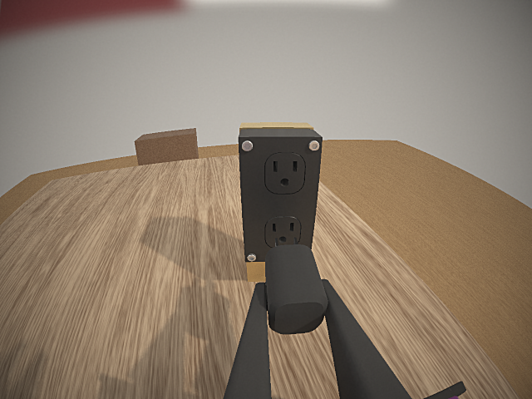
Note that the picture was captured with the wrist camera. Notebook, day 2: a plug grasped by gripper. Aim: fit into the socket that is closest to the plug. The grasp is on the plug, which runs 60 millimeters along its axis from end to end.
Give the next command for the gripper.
It's lined up and straight, so slide it straight in.
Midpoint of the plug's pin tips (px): (285, 247)
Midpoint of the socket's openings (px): (282, 233)
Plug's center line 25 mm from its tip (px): (289, 272)
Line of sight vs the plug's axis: 39°
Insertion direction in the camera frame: [-0.04, -0.45, 0.89]
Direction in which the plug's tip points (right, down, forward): [-0.05, -0.45, 0.89]
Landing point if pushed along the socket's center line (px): (282, 233)
